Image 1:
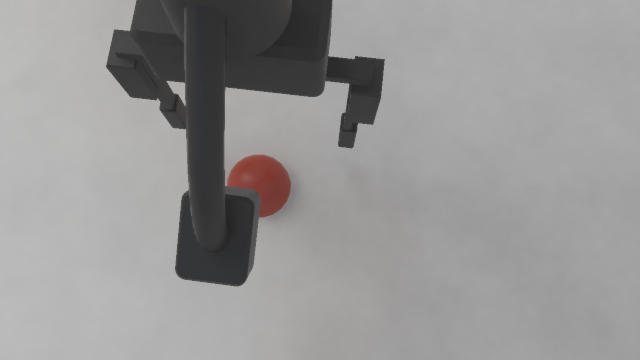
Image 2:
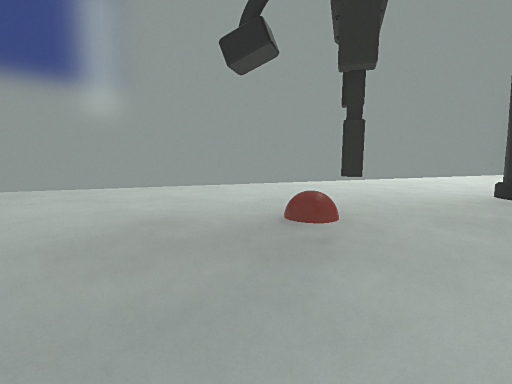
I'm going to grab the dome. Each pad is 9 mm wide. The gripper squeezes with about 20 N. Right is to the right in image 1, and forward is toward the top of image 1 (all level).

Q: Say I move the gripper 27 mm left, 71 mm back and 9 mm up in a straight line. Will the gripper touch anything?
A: No.
